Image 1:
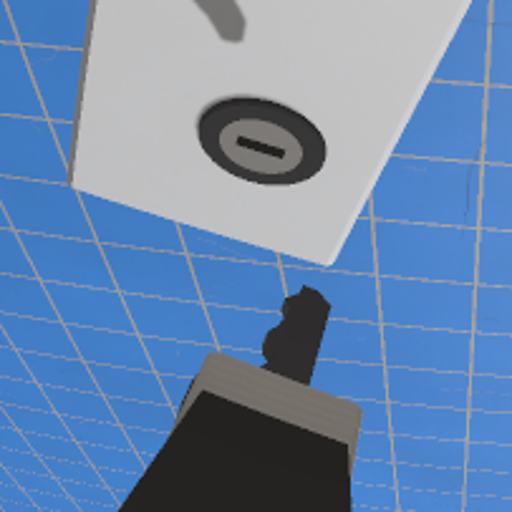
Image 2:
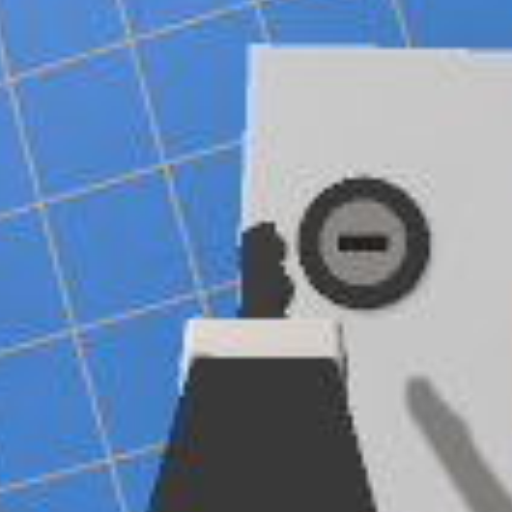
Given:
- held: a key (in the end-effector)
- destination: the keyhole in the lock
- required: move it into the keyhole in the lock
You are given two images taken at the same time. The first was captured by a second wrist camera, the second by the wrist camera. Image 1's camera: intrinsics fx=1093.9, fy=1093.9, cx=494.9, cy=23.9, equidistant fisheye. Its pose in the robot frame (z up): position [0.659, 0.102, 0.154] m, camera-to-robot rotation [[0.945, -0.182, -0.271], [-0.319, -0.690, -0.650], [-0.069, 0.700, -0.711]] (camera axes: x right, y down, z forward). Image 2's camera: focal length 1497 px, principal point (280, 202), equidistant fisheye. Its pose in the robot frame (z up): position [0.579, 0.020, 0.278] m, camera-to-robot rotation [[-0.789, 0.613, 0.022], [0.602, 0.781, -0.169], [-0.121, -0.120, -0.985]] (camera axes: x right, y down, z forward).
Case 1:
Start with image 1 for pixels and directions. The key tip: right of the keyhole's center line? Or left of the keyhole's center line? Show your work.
Tip at (308, 293), keyhole at (260, 147)
Gap along the axis ≈ 22.9 mm
Pushed straight in, it lands at (334, 166)
Its miss has a component of 75.9 px right
Scale that way ≈ 6.51 px/mm
Offset = 75.9 / 6.51 = 11.7 mm
Final answer: Right
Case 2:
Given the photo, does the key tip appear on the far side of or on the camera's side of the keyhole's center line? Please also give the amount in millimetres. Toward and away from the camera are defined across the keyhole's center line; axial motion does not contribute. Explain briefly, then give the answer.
Tip at (308, 293), keyhole at (260, 147)
Gap along the axis ≈ 22.9 mm
Pushed straight in, it lands at (334, 166)
Its miss has a component of 1.7 px away from the camera
Scale that way ≈ 3.89 px/mm
Offset = 1.7 / 3.89 = 0.4 mm
Final answer: Far side, 0.4 mm
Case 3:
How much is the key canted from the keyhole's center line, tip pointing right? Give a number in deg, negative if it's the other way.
5
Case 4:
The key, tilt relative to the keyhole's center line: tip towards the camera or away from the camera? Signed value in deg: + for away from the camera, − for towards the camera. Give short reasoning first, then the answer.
If it were straight, the key would be seen about 60° from end-on
It's seen about 26° from end-on
Its tail end leans 60 - 26 = 34° towards the camera, so its tip points away from the camera
Final answer: 34
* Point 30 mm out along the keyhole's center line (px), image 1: (217, 315)
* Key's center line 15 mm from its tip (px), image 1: (292, 342)
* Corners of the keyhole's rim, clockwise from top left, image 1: (238, 135), (286, 149), (282, 159), (235, 144)
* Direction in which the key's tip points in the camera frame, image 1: [-0.02, -0.19, 0.98]
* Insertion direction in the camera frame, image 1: [0.07, -0.70, 0.71]
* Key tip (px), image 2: (266, 228)
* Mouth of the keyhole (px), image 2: (362, 242)
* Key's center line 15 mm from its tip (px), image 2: (266, 282)
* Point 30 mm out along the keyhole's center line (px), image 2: (347, 221)
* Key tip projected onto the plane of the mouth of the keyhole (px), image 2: (286, 244)
